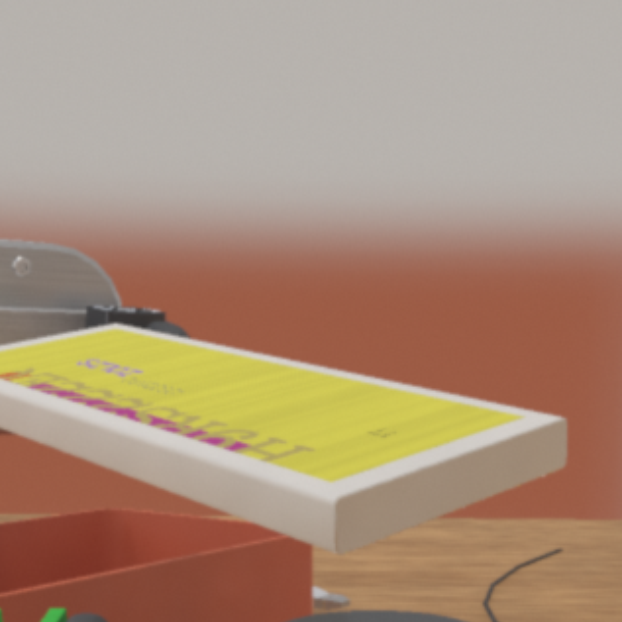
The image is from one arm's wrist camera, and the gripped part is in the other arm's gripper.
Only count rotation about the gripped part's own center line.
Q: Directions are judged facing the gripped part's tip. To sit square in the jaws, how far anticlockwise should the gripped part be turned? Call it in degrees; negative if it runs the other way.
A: -10
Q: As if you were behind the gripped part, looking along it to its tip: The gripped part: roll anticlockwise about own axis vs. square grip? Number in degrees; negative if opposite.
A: -10
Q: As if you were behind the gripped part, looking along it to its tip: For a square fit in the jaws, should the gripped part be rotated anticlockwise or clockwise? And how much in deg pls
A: anticlockwise, 10°
